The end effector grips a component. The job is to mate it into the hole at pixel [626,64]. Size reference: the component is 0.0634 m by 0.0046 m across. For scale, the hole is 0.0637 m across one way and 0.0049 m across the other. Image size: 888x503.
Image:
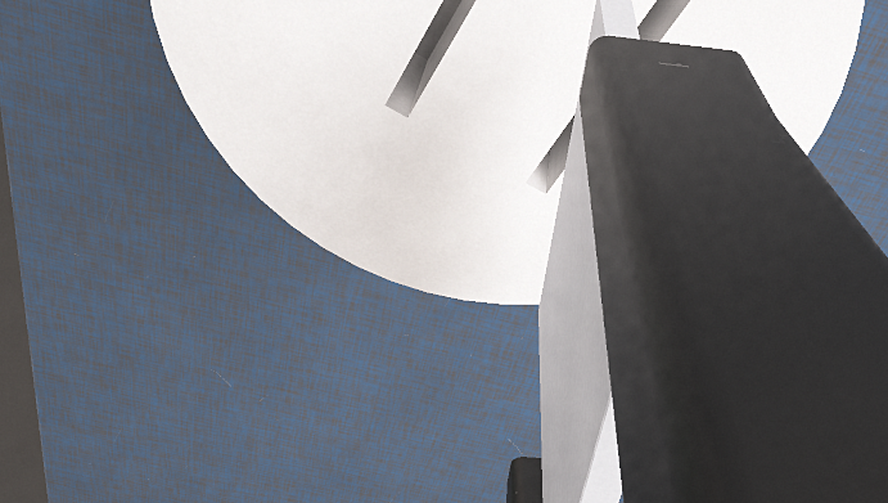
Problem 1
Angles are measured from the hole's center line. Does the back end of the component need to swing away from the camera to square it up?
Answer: No
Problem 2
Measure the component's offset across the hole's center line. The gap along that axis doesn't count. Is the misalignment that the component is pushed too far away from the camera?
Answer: Yes
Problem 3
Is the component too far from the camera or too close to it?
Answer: Too far from the camera, by 7.6 mm.
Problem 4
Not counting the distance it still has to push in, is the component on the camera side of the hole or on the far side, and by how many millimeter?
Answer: On the far side, 7.6 mm.
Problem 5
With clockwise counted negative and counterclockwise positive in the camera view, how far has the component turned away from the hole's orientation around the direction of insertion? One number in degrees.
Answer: +24°
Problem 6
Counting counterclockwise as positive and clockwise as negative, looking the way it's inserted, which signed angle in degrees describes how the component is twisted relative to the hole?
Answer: 24°
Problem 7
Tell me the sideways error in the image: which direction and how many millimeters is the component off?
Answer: Left, 8.4 mm
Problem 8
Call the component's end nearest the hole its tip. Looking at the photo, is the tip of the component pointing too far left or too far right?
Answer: It's pointing too far left.
